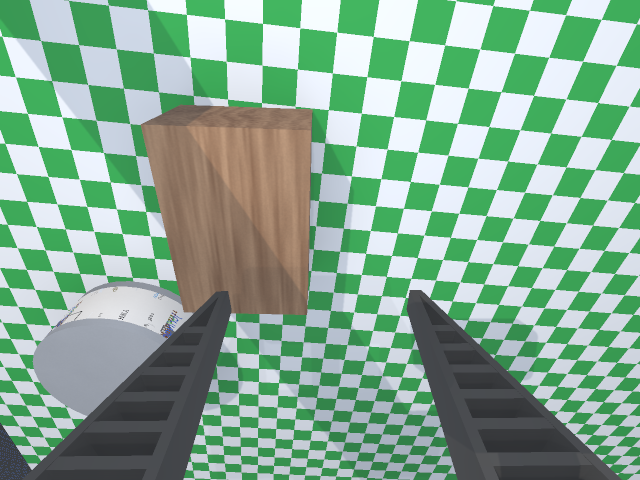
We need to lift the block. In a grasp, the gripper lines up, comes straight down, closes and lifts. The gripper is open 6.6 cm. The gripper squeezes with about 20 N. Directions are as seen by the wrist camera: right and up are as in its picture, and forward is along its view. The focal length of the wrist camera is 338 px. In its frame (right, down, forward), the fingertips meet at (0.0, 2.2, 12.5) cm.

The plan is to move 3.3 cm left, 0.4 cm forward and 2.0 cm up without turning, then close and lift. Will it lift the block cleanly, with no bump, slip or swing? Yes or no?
No

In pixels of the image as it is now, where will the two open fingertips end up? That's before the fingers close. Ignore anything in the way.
(147, 246) and (320, 244)

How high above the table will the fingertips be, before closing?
4.6 cm
